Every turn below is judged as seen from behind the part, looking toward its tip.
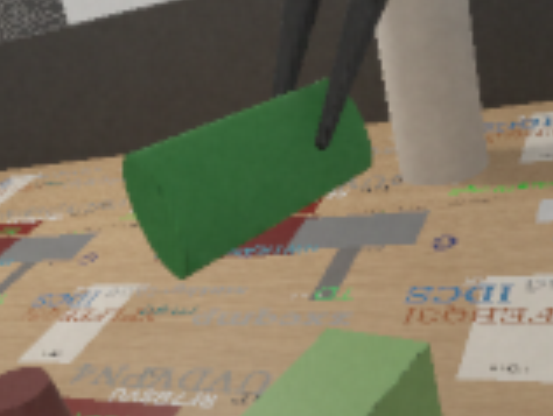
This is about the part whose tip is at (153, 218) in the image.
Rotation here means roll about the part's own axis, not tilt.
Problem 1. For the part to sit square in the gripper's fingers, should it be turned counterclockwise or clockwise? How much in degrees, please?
19° counterclockwise
